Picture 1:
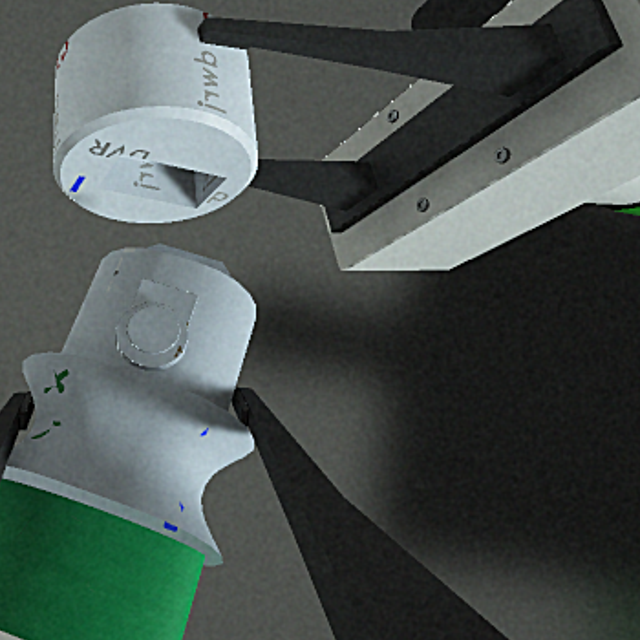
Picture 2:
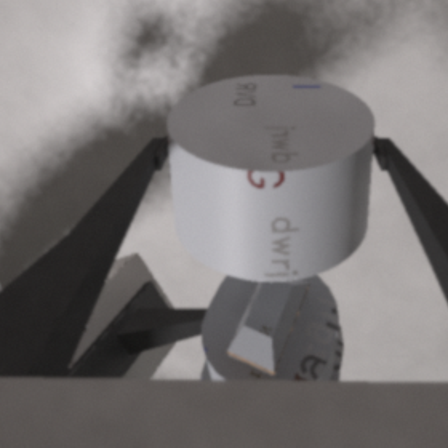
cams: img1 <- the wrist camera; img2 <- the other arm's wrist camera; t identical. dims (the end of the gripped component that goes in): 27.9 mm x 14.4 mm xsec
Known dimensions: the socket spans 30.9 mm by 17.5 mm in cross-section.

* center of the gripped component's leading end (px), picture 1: [189, 261]
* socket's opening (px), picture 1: [161, 183]
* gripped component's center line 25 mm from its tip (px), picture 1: [159, 343]
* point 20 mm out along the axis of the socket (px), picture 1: [164, 249]
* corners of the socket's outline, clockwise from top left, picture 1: [121, 154], [227, 178], [196, 208], [97, 188]
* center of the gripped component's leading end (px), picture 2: [269, 304]
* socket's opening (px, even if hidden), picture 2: [277, 224]
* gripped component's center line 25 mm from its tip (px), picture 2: [271, 339]
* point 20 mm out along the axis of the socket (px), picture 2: [277, 280]
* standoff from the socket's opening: 24 mm
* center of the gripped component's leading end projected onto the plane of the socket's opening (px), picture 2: [268, 237]
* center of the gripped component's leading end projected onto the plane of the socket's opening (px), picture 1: [184, 182]
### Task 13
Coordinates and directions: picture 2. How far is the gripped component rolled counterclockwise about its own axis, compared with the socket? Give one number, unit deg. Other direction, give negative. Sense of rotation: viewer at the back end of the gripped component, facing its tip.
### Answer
24
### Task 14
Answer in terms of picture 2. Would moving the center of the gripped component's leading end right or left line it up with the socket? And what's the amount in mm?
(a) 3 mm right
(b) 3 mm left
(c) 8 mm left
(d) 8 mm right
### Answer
a
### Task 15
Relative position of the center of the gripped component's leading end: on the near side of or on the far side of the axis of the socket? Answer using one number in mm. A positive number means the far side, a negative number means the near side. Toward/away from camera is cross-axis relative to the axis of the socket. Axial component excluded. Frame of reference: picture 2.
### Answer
-6
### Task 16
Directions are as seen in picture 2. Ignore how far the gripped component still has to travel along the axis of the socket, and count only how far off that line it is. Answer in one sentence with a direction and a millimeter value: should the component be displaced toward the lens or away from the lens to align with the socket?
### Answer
It should be displaced 6 mm away from the lens.
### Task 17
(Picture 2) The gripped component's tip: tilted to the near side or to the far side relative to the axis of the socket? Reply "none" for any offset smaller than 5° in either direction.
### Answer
near side
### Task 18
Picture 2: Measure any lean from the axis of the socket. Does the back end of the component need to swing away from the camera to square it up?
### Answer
No
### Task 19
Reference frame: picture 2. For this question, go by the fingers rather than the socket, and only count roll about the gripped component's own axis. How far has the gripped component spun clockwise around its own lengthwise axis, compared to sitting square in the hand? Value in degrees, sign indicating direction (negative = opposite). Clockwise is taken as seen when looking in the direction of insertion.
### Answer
1
